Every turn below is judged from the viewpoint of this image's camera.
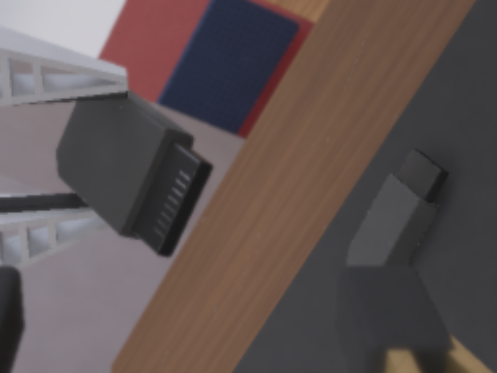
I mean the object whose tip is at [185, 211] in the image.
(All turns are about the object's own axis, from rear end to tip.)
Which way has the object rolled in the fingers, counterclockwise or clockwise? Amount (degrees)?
Clockwise, 29°
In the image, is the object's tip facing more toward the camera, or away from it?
Toward
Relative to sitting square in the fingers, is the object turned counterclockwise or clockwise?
Clockwise
